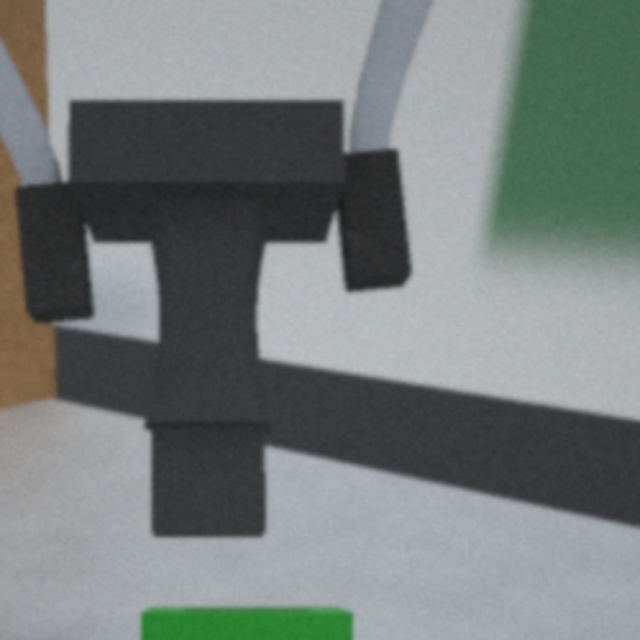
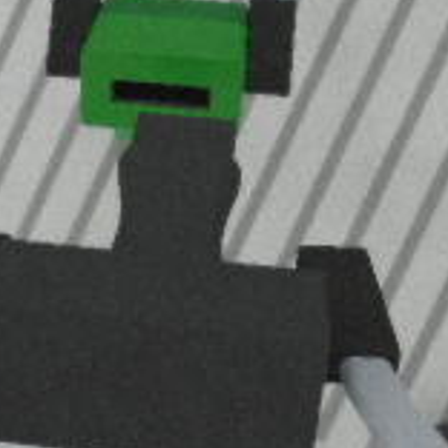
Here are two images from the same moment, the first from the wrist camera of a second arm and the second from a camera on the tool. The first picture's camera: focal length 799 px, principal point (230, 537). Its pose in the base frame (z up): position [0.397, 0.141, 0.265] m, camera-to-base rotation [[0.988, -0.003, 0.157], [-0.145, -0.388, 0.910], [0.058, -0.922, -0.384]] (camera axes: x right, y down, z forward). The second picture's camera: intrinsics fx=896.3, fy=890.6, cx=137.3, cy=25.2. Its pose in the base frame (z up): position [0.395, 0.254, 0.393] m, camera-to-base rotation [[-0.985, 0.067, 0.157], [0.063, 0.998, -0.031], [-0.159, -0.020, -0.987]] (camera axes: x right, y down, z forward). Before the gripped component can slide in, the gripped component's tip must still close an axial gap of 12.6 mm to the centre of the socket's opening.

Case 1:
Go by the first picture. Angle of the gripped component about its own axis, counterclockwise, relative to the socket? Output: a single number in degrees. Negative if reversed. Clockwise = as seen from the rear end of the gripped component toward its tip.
0.0
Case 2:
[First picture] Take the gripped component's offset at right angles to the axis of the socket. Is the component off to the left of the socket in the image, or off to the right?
It's off to the left.
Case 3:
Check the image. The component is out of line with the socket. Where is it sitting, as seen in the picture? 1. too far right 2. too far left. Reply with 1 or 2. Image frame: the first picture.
2
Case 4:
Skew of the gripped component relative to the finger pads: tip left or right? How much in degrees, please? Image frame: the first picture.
5.8 degrees left
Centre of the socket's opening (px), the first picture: (246, 609)
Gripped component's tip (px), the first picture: (208, 537)
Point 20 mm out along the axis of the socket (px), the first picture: (246, 495)
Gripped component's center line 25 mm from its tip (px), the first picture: (208, 395)
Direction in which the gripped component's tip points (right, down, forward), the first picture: [0.00, 1.00, -0.04]
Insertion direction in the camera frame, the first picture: [0.00, 1.00, -0.04]
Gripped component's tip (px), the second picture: (186, 123)
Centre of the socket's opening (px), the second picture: (160, 95)
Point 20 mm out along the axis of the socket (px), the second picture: (150, 143)
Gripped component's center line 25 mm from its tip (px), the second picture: (176, 194)
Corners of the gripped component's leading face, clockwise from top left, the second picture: (140, 111), (233, 119), (232, 135), (140, 127)
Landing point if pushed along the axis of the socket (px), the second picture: (191, 94)
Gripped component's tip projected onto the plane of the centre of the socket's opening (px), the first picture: (208, 609)
